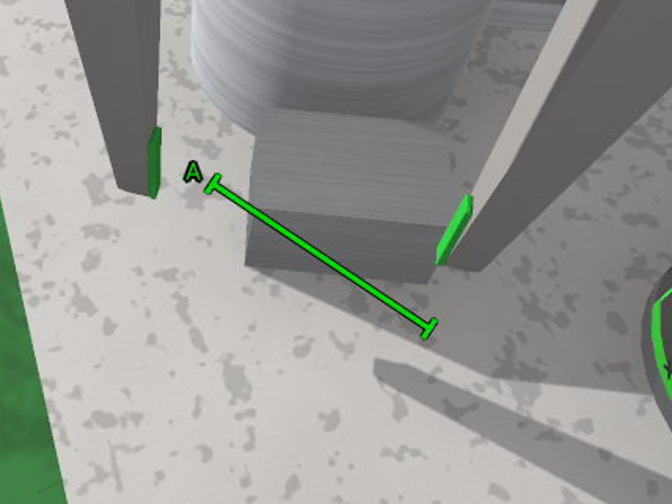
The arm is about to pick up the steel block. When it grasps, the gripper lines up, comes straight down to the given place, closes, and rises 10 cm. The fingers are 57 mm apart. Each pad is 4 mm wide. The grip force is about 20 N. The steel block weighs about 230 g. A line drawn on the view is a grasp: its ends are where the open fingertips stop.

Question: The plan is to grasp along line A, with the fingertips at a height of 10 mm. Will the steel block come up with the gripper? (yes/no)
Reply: no
